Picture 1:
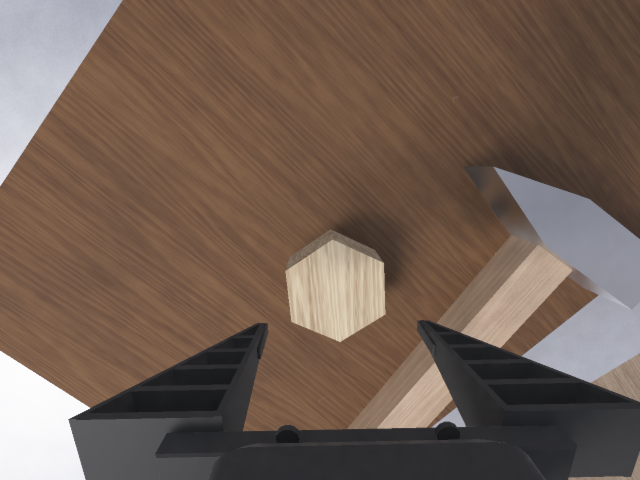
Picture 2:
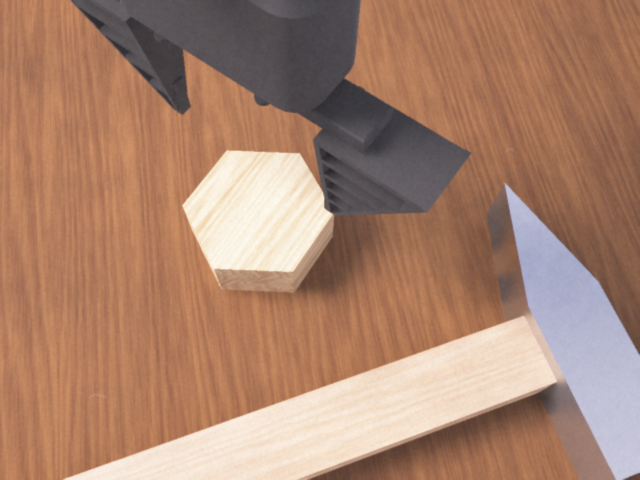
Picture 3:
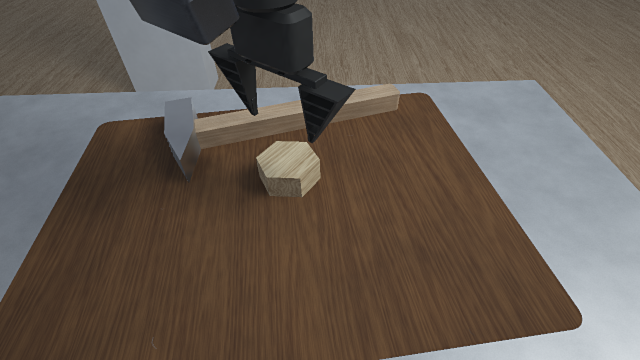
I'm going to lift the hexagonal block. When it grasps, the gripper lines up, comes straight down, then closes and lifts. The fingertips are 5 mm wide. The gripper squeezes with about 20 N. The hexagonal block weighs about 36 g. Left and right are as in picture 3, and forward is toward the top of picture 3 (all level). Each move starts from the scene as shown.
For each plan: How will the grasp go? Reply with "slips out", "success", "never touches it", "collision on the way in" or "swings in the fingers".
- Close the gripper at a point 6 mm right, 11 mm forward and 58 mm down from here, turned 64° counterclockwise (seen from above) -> collision on the way in
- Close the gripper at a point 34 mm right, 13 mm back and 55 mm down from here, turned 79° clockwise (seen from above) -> never touches it
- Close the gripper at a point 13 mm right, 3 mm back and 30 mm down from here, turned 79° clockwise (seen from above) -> never touches it
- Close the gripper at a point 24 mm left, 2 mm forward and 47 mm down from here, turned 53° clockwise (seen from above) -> slips out
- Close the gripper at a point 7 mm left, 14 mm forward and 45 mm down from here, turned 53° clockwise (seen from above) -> collision on the way in
